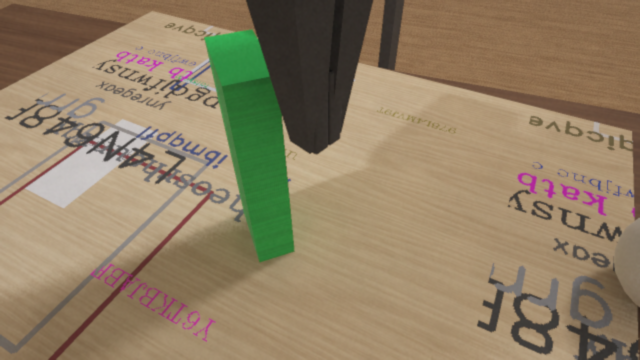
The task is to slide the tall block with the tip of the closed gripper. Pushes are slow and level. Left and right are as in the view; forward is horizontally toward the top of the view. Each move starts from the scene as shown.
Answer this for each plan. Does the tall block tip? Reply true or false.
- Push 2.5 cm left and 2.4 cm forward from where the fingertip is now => true
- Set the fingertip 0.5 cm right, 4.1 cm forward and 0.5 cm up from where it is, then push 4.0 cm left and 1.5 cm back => true
